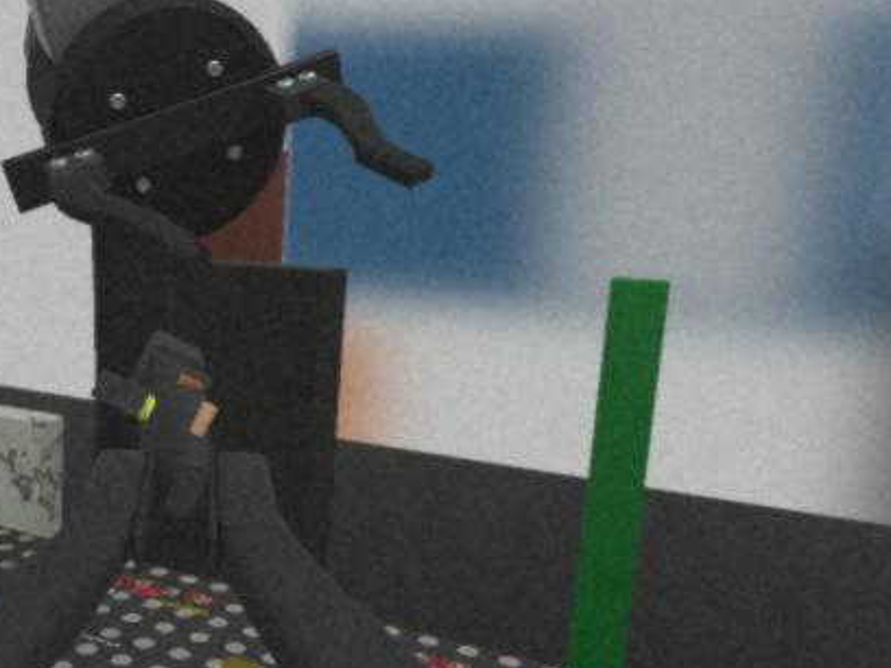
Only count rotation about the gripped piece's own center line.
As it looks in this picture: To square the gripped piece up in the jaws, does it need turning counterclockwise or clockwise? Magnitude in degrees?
Counterclockwise, 25.5 degrees
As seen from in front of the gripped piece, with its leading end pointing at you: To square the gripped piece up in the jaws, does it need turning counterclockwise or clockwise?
Clockwise
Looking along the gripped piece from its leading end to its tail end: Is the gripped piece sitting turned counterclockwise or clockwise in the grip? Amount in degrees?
Counterclockwise, 25.5 degrees
